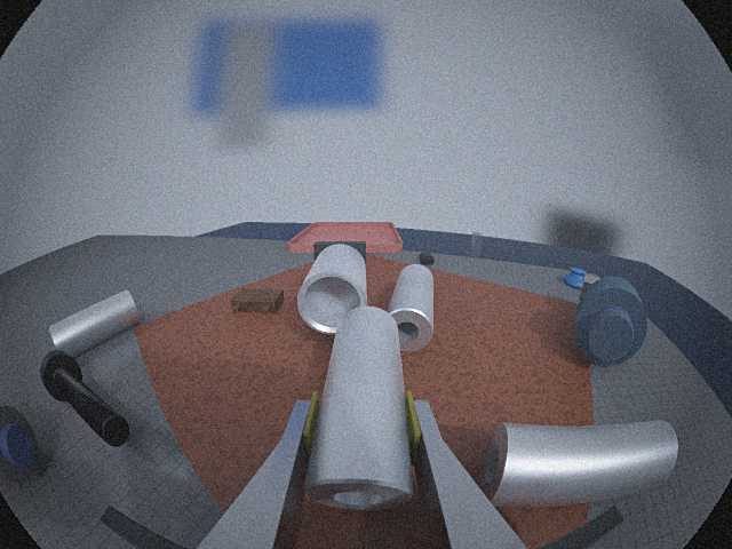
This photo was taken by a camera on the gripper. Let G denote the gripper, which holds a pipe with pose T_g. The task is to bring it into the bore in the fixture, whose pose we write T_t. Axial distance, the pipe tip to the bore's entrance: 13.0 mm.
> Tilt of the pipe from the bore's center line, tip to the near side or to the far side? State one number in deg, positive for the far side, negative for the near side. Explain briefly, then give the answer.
If it were straight, the pipe would be seen about 33° from end-on
It's seen about 37° from end-on
Its tail end leans 37 - 33 = 4° to the far side, so its tip points to the near side
Answer: -4
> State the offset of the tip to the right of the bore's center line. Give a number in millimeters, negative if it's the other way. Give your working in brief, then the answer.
Tip at [367, 332], bore at [331, 305]
Gap along the axis ≈ 13.0 mm
Pushed straight in, it lands at [366, 319]
Its miss has a component of 36.4 px right
Scale that way ≈ 1.87 px/mm
Offset = 36.4 / 1.87 = 19.5 mm
Answer: 19.5
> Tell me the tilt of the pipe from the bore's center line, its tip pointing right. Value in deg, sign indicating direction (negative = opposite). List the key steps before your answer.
Tip at [367, 332]
50 mm back along its center line: [362, 414]
If it were straight, that would be at [369, 409]
The difference has a component of 5.6 px left
At about 2.88 px/mm, that's 5.6 / 2.88 = 1.9 mm
Its tail end leans asin(1.9 / 50) = 2° that way, so its tip points right
Answer: 2
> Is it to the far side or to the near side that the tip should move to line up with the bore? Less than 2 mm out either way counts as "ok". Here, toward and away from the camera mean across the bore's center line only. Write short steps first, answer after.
Tip at [367, 332], bore at [331, 305]
Gap along the axis ≈ 13.0 mm
Pushed straight in, it lands at [366, 319]
Its miss has a component of 10.8 px to the far side
Scale that way ≈ 1.64 px/mm
Offset = 10.8 / 1.64 = 6.6 mm
Answer: Near side
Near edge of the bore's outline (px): [333, 278]
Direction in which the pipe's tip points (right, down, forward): [0.05, -0.41, 0.91]
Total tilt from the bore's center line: 5 deg
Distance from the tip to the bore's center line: 20.5 mm
